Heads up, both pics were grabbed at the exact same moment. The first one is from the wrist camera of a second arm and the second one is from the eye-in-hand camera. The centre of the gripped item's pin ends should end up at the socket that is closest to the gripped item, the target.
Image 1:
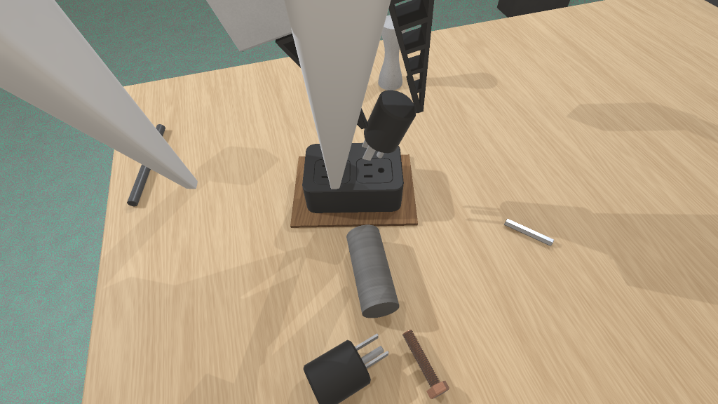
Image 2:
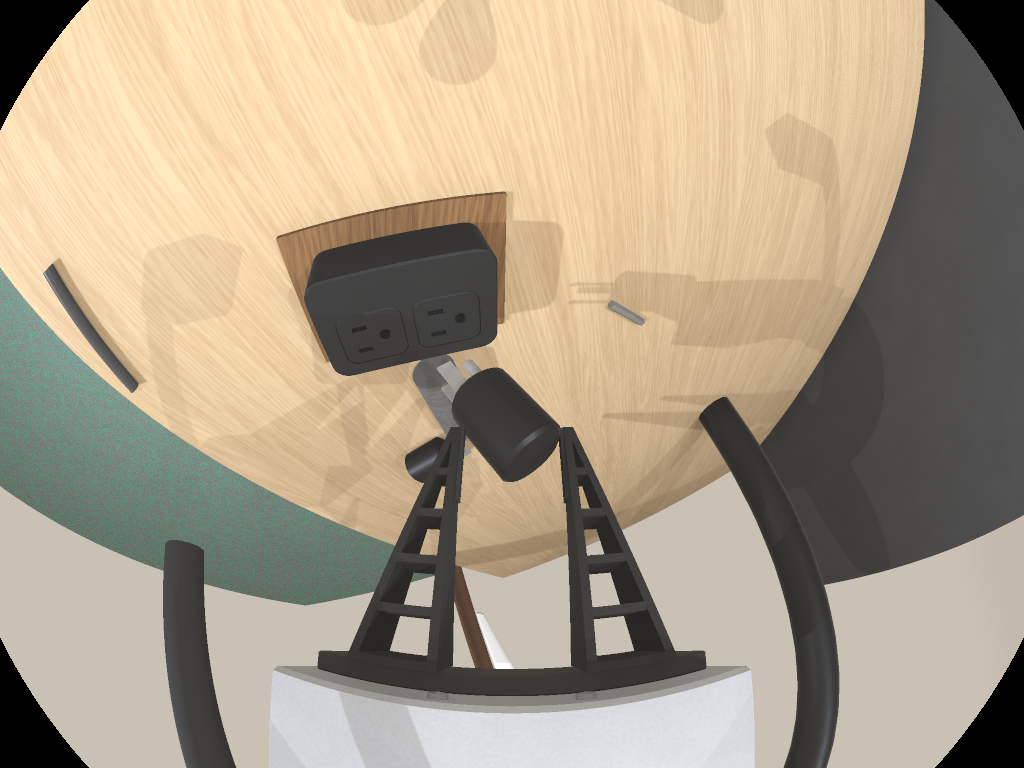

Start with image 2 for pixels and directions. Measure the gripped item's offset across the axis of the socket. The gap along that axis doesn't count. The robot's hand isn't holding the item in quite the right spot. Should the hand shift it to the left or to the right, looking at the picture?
It should shift it to the right.
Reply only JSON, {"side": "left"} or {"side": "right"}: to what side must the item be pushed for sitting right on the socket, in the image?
{"side": "right"}
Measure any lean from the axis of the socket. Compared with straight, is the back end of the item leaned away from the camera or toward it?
Away from the camera
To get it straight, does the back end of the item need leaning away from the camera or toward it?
Toward the camera
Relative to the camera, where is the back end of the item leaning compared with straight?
Away from the camera
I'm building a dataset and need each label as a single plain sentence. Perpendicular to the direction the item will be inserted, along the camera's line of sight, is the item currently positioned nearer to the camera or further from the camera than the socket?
It is positioned further from the camera.
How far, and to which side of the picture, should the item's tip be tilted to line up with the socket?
19.6° to the right
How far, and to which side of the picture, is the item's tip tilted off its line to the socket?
19.6° to the left
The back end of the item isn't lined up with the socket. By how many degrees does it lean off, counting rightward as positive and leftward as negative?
+19.6°
